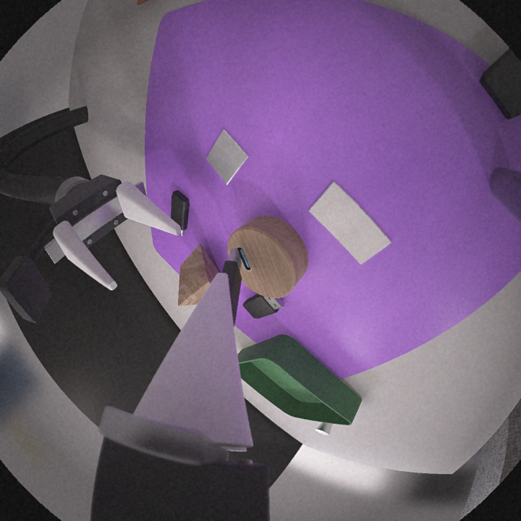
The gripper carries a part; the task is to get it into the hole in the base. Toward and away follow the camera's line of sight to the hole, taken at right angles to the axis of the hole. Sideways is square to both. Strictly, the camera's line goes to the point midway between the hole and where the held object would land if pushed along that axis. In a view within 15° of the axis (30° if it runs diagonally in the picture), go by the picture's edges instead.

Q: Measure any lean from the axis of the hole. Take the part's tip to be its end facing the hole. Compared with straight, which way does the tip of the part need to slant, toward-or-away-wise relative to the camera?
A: Toward the camera
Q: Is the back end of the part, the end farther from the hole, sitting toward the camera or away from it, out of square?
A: Toward the camera
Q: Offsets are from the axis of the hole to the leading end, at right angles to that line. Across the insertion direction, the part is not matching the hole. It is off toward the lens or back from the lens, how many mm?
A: Toward the lens, 2.2 mm.
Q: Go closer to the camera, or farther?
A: Farther.
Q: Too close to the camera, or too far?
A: Too close.
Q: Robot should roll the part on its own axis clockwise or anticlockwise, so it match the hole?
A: anticlockwise
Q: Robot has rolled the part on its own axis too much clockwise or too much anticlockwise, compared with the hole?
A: clockwise
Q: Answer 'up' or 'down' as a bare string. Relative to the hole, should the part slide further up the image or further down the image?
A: down
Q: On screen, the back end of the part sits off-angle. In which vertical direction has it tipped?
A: Down
